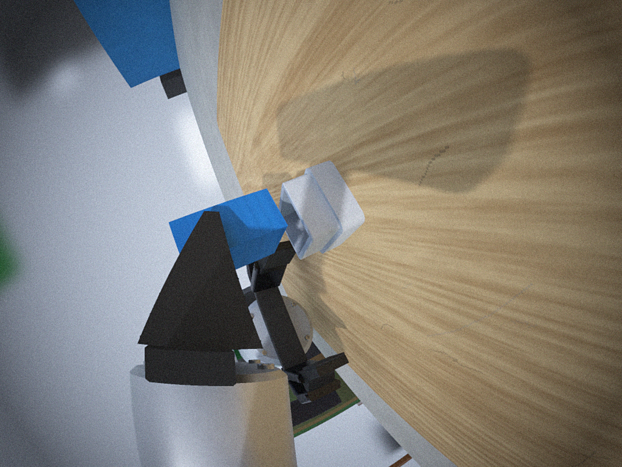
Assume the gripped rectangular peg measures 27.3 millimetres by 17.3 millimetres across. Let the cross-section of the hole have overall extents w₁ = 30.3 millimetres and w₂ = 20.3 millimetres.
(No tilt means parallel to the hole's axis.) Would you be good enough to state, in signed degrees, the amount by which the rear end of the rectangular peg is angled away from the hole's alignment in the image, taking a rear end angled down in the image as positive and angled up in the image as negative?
-2.4°

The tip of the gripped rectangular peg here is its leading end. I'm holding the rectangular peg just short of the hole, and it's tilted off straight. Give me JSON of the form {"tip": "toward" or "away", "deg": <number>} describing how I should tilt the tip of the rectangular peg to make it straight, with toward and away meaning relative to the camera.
{"tip": "toward", "deg": 10.9}

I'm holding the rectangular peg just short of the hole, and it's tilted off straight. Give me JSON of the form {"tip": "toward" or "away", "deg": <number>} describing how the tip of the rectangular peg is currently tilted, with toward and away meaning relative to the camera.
{"tip": "away", "deg": 10.9}

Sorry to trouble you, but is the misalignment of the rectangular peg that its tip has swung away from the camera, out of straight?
Yes

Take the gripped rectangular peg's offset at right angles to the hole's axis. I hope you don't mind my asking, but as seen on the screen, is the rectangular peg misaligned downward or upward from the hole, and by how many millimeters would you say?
Upward, 4.6 mm

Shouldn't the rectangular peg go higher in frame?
No

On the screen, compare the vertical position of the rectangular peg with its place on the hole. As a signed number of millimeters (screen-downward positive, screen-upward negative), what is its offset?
-4.6 mm

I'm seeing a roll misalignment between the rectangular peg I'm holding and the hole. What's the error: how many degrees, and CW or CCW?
3.7° CCW

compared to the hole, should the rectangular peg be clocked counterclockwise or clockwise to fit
clockwise

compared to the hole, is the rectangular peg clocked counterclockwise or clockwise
counterclockwise
